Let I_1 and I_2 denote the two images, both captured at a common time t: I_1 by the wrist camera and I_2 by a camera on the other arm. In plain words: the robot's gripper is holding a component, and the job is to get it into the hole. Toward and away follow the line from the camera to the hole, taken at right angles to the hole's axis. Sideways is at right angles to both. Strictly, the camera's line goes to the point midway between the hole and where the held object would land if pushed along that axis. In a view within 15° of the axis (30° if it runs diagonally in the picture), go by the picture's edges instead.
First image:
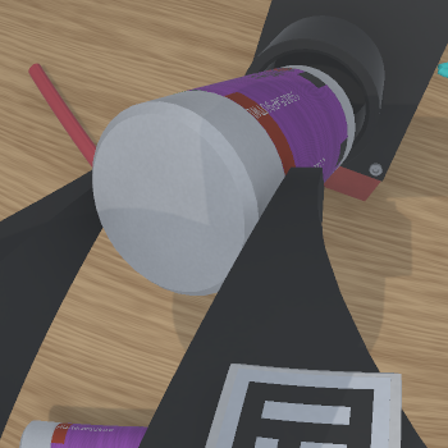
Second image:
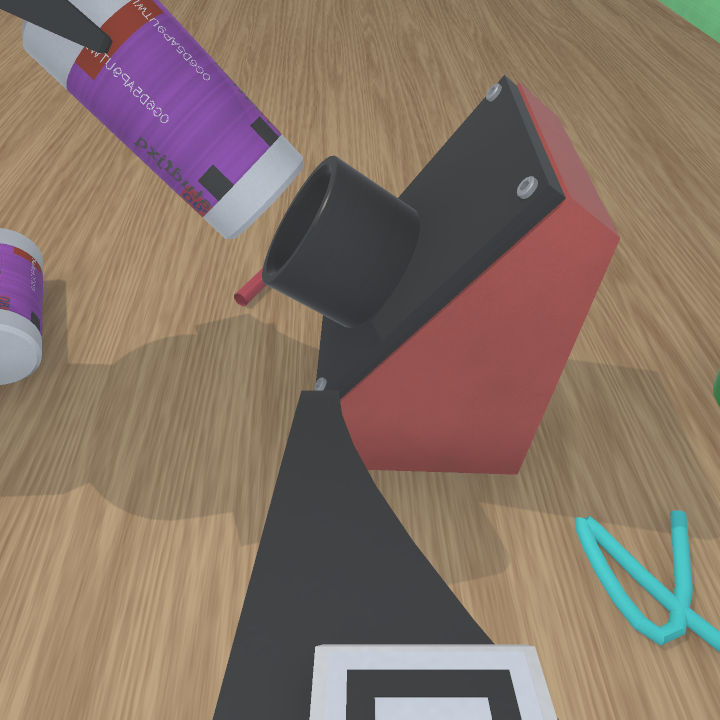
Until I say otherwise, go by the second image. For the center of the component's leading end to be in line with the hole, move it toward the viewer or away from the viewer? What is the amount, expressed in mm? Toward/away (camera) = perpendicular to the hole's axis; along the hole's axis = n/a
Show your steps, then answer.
The second image: leading end at (267, 202), hole at (297, 219)
The first image: leading end at (299, 123), hole at (307, 108)
Let g be the gap along the axis, d the offset away from the second image's camera, and s the offset downward in the second image
s ≈ 0.1 mm
In the second image it looks 12.0 mm out along the axis: 0.98 g + 0.21 d = 12.0
In the first image it looks -0.4 mm across the axis (right is positive): -0.8 d + 0.6 s = -0.4
Solving: g = 12.1 mm, d = 0.6 mm
=> 0.6 mm toward
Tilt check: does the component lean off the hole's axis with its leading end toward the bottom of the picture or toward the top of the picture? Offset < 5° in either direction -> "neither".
down
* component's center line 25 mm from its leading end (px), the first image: (272, 139)
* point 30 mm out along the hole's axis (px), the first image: (290, 146)
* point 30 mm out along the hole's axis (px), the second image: (222, 175)
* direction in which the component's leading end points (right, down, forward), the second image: [0.67, 0.64, 0.37]
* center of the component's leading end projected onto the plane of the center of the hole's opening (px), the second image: (296, 219)
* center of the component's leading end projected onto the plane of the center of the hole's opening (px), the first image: (306, 109)
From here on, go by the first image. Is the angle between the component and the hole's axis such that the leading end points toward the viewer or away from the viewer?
away
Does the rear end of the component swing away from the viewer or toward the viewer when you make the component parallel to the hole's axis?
away
